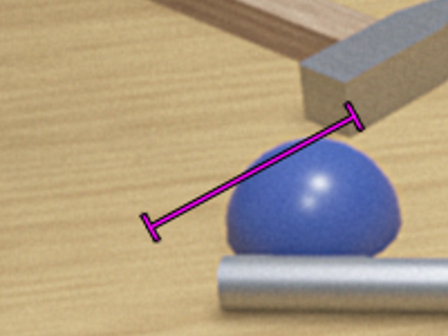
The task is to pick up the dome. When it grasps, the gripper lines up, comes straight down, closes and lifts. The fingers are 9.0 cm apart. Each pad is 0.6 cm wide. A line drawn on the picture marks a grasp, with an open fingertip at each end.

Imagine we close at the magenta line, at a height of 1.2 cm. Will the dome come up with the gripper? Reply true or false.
false
